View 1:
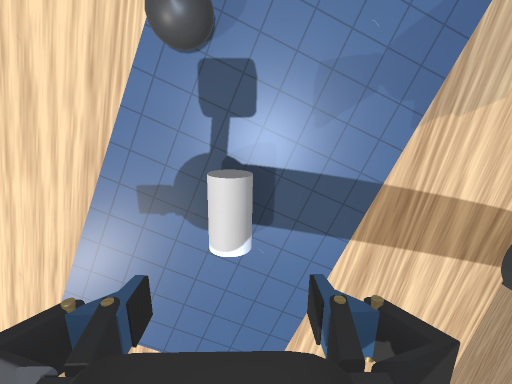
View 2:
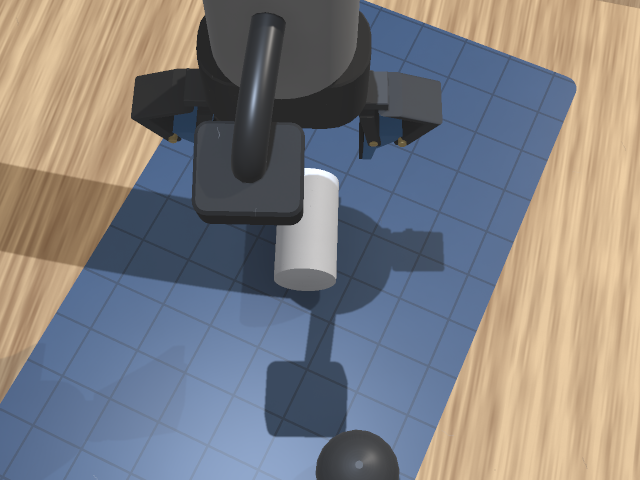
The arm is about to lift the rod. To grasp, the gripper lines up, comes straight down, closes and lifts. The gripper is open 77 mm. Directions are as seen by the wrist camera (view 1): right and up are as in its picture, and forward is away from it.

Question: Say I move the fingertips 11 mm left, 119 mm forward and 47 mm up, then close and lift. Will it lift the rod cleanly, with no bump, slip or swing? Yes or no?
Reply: Yes

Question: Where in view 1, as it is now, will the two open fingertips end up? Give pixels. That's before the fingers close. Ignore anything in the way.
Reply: [191, 195] and [271, 195]

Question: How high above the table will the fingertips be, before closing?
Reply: 9 mm

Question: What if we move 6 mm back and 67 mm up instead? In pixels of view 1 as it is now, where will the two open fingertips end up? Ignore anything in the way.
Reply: [145, 156] and [310, 157]

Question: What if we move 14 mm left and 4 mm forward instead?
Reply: [127, 291] and [279, 290]
